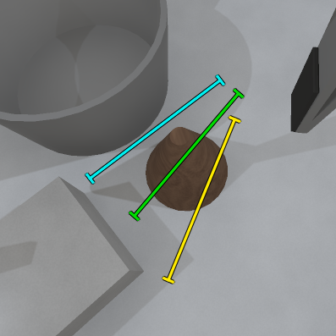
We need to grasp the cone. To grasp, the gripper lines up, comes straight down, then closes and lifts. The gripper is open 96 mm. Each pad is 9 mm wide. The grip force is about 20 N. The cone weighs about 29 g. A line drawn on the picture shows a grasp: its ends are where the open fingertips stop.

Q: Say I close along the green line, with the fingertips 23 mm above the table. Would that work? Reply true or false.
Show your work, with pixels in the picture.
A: Open fingertips: (134, 216) and (238, 93)
Way in: clear.
The fingers overlap it by 32 mm from their tips.
Width at the pads: 34 mm
Once gripped, the pads press on it about 20° from head-on.
Weight: about 29 g
Center of mass: (185, 161), 0 mm horizontally from the middle of where it's gripped
The pads can hold that.
Answer: true
